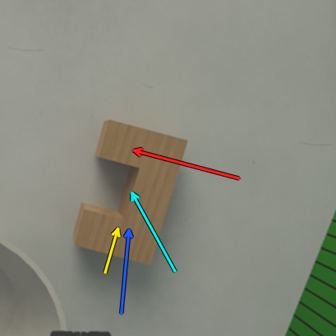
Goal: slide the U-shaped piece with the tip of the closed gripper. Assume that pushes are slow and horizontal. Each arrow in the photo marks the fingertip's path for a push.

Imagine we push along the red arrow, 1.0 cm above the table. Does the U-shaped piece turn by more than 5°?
Yes.
